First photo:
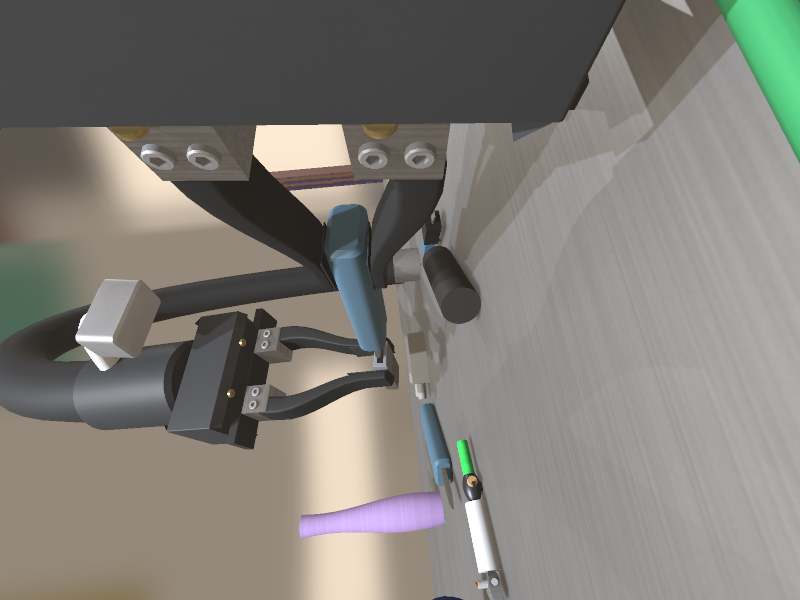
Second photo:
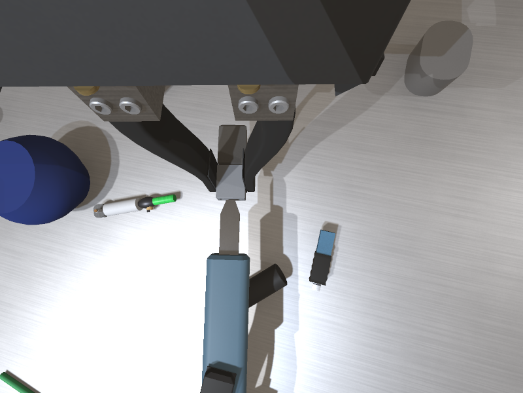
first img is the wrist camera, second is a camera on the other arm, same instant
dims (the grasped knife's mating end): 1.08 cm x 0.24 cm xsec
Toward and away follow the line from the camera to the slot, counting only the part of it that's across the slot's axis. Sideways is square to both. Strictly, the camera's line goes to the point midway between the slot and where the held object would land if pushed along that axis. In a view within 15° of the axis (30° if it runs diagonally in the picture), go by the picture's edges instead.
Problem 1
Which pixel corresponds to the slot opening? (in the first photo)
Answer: [380, 353]

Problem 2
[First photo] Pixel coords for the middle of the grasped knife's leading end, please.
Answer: [379, 353]

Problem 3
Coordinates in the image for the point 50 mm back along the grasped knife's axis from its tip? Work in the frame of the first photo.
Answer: [368, 313]

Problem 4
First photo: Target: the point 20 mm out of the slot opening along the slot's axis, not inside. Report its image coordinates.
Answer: [373, 339]

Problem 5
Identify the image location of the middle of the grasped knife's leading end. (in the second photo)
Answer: [230, 199]

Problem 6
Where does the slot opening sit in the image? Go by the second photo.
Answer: [231, 199]

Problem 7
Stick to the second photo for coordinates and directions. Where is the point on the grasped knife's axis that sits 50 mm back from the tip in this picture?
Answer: [227, 290]

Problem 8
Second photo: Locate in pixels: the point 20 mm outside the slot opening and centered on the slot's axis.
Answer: [229, 235]

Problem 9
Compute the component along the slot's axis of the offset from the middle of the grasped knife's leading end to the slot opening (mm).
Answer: 0.2 mm

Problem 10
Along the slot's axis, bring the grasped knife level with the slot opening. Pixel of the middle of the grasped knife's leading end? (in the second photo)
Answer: [230, 199]

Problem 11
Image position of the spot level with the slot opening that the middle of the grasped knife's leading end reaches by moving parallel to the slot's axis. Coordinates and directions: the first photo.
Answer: [379, 353]

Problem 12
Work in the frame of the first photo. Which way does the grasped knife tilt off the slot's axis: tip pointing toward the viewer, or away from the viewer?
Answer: away

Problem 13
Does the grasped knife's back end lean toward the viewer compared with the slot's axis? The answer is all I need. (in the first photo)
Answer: yes

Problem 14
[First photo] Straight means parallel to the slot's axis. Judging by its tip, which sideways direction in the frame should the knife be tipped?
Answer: Right

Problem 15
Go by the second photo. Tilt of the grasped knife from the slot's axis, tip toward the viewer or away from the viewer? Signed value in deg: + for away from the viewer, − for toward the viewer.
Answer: -6.0

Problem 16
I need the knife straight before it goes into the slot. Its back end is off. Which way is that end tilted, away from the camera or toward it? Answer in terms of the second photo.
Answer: Away from the camera.
